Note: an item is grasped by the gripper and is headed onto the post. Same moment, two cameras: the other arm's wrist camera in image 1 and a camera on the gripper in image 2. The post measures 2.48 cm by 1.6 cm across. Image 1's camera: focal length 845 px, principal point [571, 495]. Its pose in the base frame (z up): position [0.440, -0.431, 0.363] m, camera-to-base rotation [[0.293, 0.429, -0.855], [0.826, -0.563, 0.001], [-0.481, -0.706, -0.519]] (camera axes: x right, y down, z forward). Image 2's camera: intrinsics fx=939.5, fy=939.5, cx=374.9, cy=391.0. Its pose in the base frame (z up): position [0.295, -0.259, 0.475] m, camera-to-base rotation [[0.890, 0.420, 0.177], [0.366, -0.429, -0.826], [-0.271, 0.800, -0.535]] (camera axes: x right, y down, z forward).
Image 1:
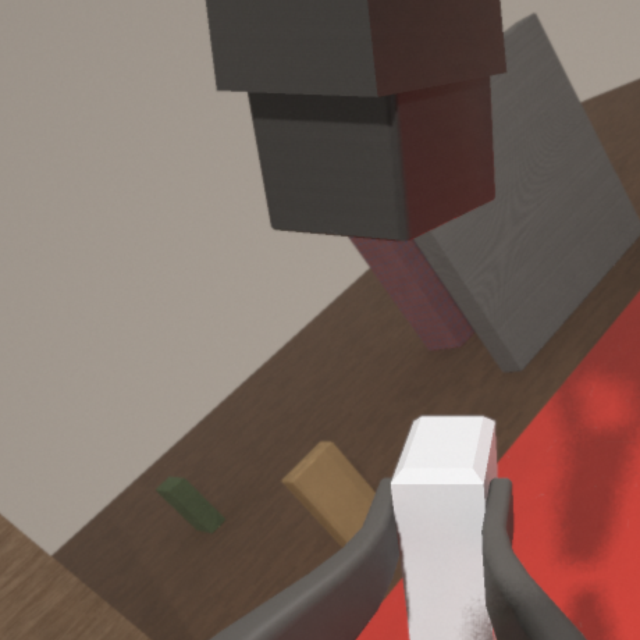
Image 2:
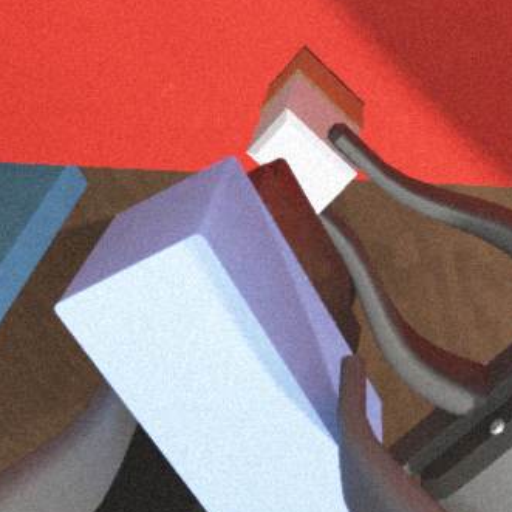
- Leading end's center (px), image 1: [391, 212]
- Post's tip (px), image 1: [445, 440]
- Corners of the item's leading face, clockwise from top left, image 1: [266, 229], [378, 189], [498, 198], [407, 242]
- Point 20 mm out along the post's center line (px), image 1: [436, 336]
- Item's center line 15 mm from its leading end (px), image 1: [380, 109]
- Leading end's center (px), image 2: [274, 239]
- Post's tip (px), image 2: [301, 165]
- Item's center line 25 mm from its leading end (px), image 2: [263, 285]
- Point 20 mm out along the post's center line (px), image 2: [296, 191]
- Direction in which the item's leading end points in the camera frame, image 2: [0.00, -0.52, 0.86]
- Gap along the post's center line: 40.6 mm
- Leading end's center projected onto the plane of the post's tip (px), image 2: [288, 181]
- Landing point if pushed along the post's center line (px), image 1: [415, 441]
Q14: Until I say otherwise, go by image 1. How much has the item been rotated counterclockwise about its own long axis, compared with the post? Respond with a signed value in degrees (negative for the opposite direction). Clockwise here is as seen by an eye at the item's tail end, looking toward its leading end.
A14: -19
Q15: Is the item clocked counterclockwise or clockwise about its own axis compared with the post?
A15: Clockwise
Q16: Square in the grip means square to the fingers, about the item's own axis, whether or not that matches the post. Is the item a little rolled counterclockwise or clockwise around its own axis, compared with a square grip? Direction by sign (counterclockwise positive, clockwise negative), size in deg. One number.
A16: 27
